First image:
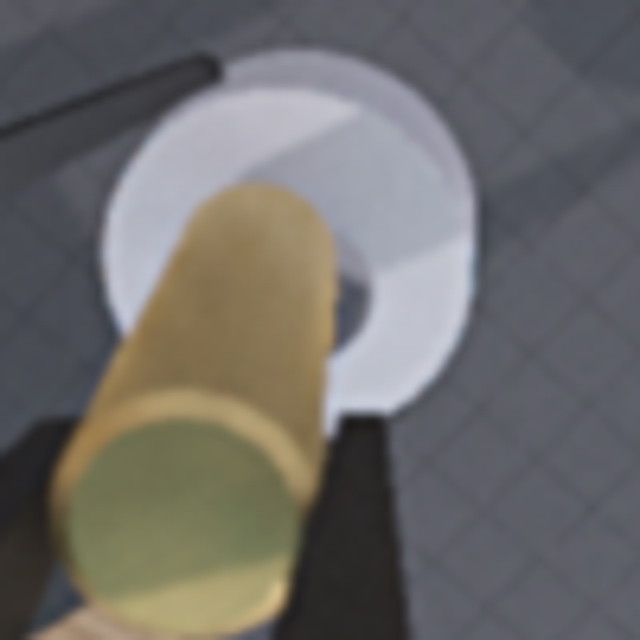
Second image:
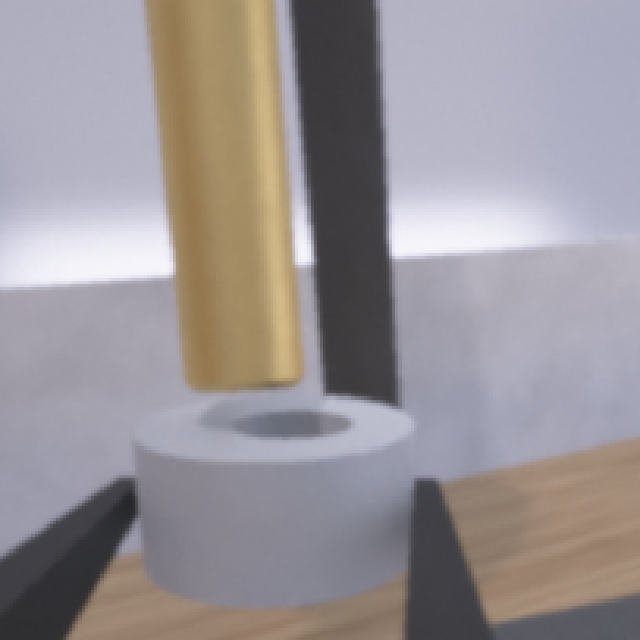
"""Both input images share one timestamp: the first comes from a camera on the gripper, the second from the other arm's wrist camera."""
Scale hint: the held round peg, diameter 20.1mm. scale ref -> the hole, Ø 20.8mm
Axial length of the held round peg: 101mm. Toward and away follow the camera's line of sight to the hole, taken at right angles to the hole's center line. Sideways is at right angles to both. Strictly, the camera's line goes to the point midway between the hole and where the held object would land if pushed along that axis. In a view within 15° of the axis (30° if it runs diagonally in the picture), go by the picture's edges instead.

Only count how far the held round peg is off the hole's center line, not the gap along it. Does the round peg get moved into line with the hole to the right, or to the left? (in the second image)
right
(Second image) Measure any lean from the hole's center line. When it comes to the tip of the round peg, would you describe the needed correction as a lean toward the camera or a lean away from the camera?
Away
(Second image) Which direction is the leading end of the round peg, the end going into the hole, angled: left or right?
right
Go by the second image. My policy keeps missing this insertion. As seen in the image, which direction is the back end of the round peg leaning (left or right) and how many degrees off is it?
Left, 2.2 degrees
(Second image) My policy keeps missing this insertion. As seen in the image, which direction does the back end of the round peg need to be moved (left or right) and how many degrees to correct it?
Right, 2.2 degrees
